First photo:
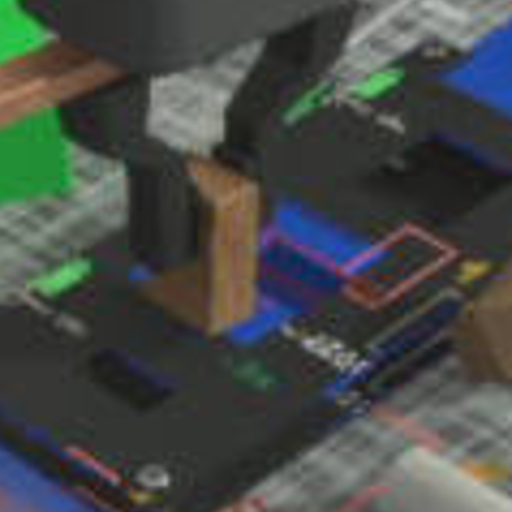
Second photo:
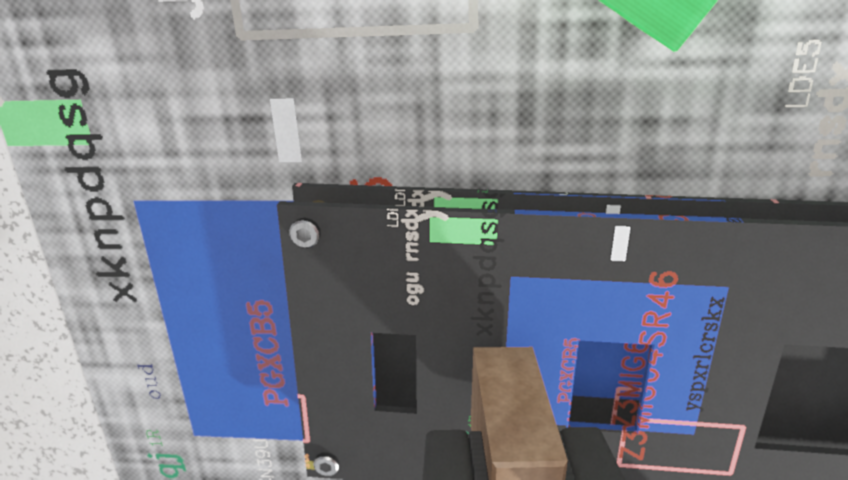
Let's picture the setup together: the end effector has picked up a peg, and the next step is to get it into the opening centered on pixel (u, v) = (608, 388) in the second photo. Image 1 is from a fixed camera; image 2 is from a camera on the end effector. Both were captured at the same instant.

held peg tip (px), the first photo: (198, 307)
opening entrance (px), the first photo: (286, 275)
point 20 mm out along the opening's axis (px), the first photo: (280, 198)
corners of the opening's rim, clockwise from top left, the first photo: (223, 269), (273, 237), (349, 281), (299, 314)
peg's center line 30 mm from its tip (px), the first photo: (201, 181)
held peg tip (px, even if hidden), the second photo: (500, 385)
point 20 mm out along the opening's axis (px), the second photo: (625, 458)
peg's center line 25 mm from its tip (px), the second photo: (519, 478)
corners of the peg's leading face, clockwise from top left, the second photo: (476, 348), (528, 347), (522, 419), (473, 420)
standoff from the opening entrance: 3.9 mm
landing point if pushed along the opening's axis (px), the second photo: (500, 373)
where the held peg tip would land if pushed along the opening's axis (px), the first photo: (200, 322)

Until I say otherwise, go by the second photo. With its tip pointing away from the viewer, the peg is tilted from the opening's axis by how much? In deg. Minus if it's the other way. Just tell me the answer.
-1.9

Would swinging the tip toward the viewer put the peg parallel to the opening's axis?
no

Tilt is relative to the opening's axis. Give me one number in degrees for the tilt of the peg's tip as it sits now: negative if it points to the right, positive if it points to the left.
+7.4°

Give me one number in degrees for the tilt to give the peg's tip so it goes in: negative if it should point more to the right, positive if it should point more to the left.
-7.4°

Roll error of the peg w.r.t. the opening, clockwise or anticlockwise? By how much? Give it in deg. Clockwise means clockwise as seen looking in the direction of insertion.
0.0°

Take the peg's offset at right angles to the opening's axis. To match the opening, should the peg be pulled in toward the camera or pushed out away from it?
Pushed out

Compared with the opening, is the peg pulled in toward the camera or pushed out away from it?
Pulled in
